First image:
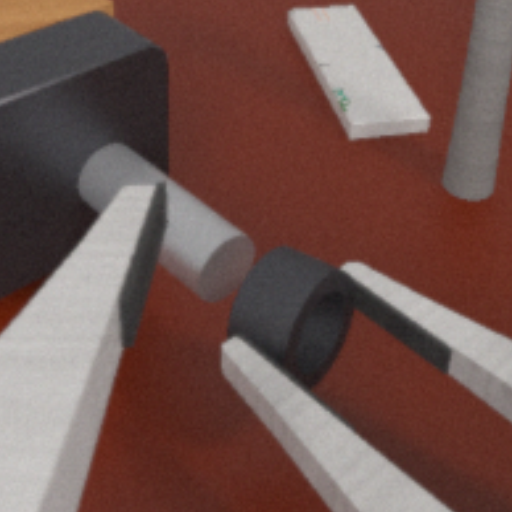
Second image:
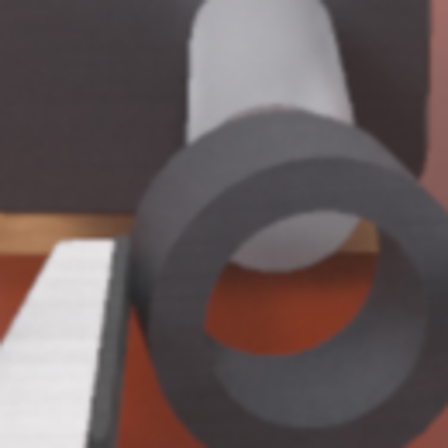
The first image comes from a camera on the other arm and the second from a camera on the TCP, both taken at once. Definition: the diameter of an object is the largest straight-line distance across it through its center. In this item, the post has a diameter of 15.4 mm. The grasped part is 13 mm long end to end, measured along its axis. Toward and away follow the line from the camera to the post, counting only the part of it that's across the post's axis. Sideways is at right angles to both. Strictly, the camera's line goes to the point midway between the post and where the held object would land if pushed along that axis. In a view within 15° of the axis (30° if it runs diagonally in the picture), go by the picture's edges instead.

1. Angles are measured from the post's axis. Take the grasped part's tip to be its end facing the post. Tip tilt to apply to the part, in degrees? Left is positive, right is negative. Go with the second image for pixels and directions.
-10°

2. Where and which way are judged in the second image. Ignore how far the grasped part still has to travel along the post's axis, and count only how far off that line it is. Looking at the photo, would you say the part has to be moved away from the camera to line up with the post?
No

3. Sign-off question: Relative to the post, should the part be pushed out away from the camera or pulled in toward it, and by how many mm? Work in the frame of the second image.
In toward the camera, 1.2 mm

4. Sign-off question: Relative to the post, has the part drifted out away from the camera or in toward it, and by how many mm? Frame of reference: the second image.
Out away from the camera, 1.2 mm

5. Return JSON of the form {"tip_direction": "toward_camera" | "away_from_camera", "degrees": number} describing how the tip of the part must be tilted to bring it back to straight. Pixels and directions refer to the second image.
{"tip_direction": "toward_camera", "degrees": 4}

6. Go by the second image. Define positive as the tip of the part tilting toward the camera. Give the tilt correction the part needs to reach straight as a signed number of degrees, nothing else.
4

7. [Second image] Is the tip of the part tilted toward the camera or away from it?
away
